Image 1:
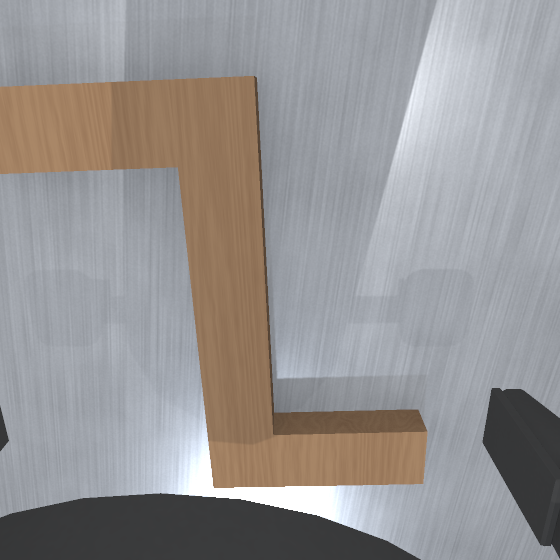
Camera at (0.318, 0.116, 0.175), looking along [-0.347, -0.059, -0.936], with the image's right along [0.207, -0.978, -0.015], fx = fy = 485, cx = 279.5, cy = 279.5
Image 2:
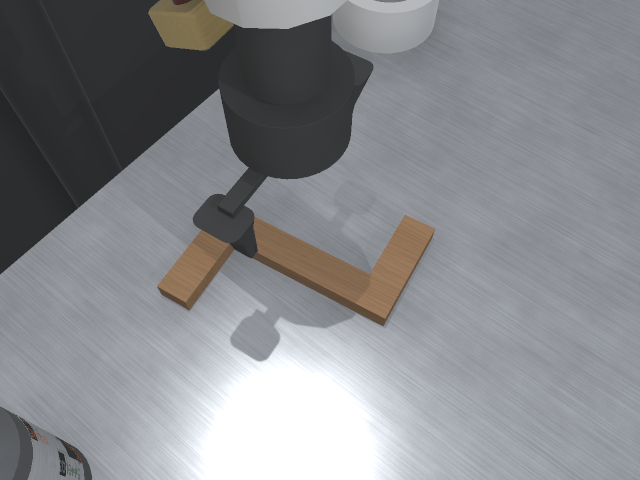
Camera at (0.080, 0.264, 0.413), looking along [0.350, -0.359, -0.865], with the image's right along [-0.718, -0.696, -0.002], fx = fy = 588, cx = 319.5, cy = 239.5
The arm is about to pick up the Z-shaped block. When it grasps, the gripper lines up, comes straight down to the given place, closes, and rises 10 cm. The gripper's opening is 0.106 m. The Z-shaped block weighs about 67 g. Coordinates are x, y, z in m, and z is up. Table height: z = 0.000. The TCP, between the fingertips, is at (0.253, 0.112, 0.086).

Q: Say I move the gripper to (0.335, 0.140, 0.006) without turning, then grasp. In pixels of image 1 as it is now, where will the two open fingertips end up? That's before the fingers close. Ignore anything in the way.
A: (53, 24) and (393, 21)

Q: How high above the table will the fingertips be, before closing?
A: 0.006 m

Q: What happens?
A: The fingers miss it, and close on air.
